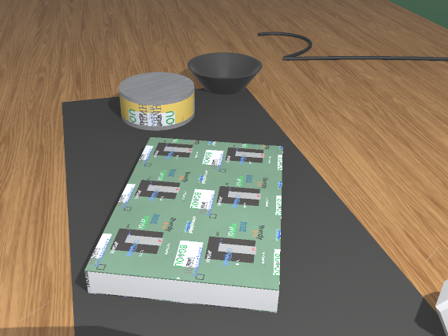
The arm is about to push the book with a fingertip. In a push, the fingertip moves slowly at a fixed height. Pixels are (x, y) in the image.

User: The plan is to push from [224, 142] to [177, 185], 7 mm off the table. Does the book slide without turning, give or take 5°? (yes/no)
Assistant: no
